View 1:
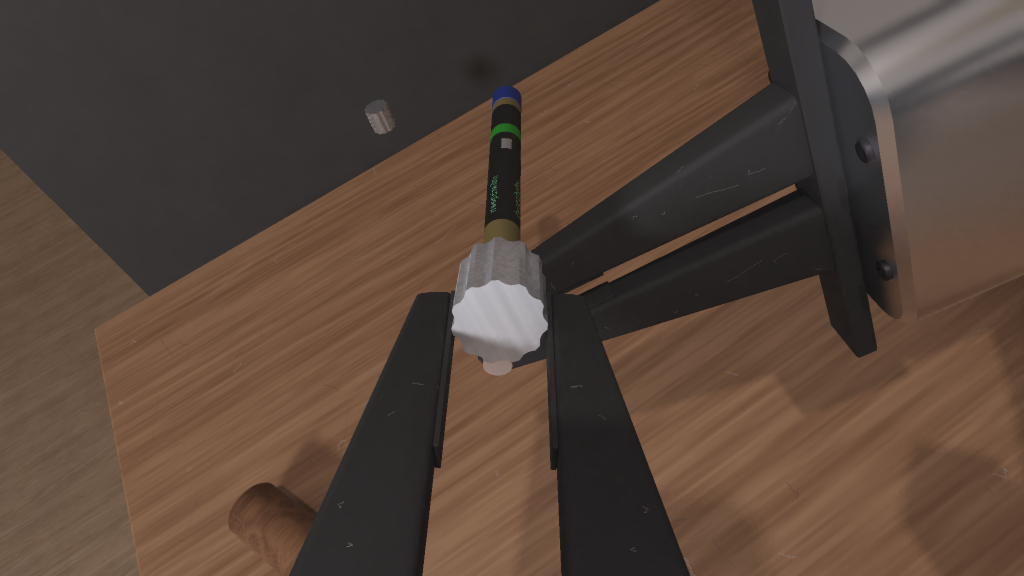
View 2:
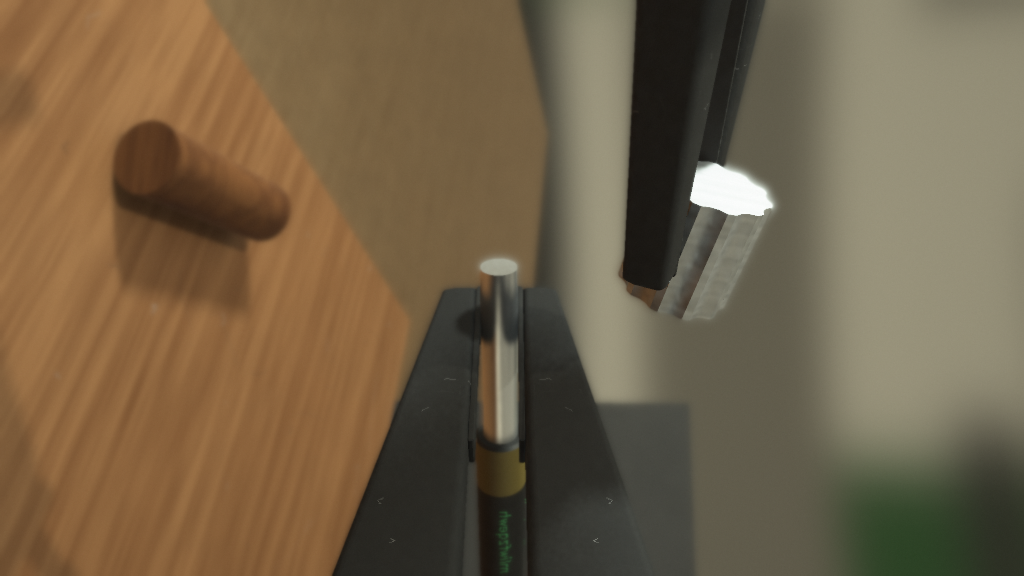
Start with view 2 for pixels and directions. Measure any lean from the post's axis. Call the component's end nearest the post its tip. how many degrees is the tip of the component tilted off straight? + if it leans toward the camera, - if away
-4°
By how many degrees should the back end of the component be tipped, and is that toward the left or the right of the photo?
13°, toward the left.
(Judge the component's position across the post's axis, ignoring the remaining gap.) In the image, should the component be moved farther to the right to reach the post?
No
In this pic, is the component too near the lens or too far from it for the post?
Too near
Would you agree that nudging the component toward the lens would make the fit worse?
Yes
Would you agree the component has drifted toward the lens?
Yes
